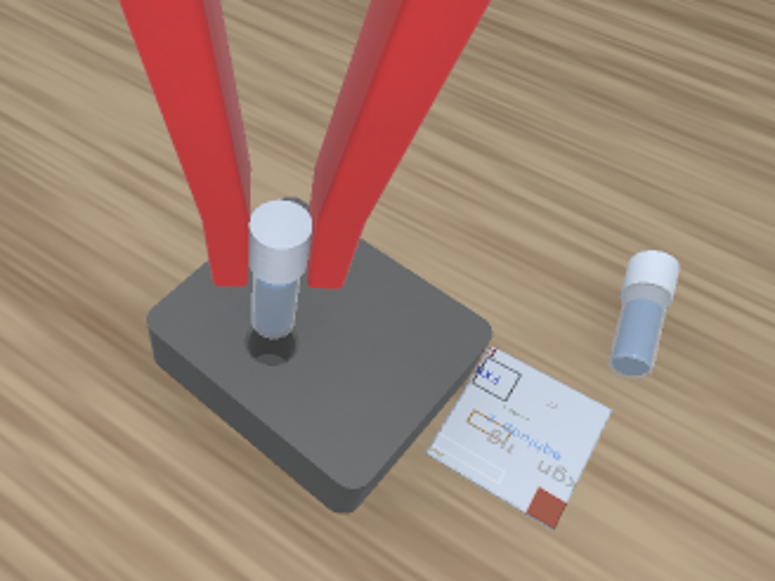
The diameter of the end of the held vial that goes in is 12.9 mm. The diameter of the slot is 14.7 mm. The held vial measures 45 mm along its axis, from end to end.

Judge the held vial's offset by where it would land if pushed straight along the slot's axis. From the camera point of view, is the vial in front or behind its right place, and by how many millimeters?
Behind, 2 mm
